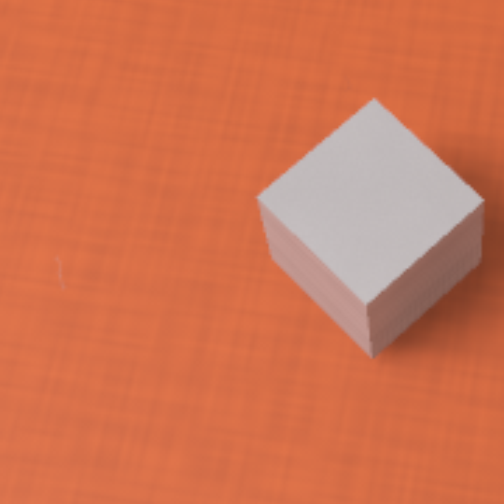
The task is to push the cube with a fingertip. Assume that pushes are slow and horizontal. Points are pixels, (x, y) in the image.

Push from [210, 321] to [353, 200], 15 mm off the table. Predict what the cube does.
It slides, and turns clockwise by about 55° (seen from above).
